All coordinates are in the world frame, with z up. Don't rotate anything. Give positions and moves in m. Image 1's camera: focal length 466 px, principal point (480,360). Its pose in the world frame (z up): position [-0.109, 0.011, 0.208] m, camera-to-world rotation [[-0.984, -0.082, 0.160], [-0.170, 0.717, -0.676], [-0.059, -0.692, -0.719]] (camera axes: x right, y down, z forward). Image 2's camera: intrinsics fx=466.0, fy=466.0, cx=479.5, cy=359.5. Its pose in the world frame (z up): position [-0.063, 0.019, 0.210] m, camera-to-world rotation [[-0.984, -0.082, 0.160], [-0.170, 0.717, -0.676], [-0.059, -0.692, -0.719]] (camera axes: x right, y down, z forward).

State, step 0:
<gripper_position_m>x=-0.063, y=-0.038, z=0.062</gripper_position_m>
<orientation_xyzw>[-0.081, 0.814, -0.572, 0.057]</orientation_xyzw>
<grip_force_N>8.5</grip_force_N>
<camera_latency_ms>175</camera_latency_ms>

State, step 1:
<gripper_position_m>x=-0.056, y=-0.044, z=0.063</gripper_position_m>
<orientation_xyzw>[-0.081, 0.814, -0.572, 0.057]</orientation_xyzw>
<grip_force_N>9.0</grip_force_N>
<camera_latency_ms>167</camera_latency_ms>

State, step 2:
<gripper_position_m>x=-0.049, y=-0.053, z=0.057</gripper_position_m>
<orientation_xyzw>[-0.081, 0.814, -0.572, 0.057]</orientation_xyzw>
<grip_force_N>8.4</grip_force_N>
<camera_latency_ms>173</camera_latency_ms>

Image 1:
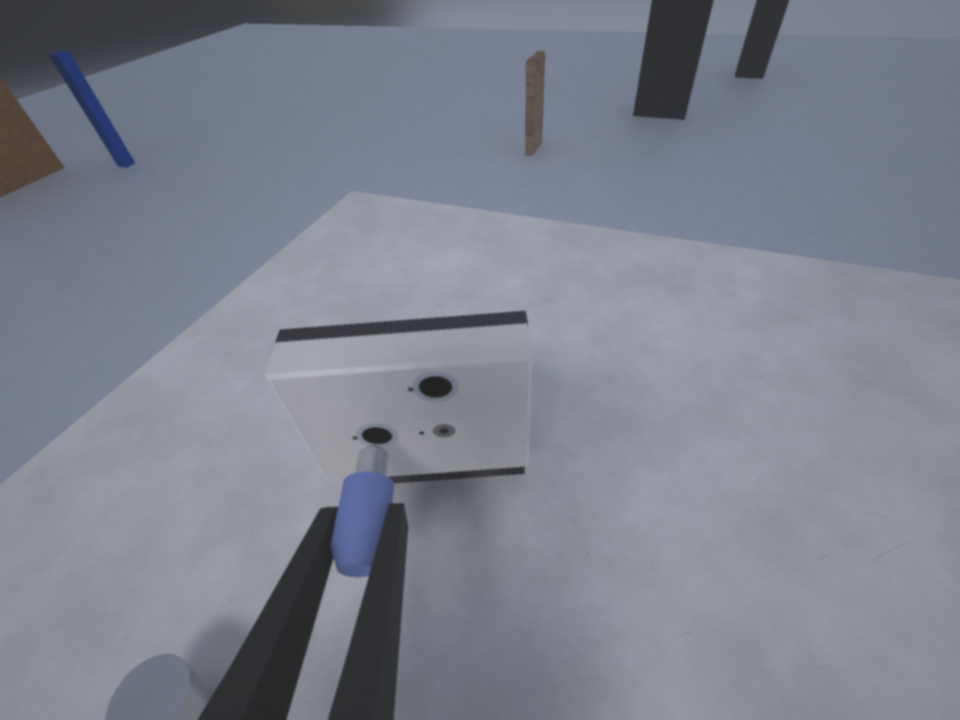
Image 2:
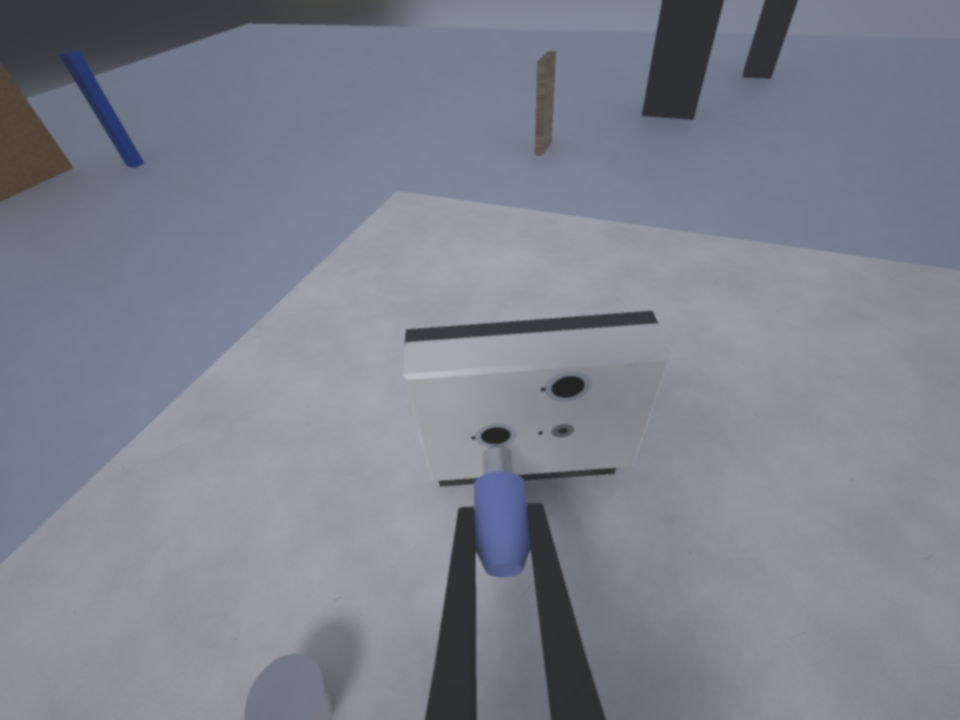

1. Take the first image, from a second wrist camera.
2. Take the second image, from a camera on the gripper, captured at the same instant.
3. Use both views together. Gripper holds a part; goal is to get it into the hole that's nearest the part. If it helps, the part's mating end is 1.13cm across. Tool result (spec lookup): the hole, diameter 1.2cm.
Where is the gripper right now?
x=-0.049, y=-0.053, z=0.057

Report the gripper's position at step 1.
x=-0.056, y=-0.044, z=0.063

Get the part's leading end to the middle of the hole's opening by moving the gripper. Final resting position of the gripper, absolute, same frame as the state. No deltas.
x=-0.047, y=-0.061, z=0.056

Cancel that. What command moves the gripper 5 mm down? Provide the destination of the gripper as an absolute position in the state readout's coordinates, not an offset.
x=-0.049, y=-0.053, z=0.052
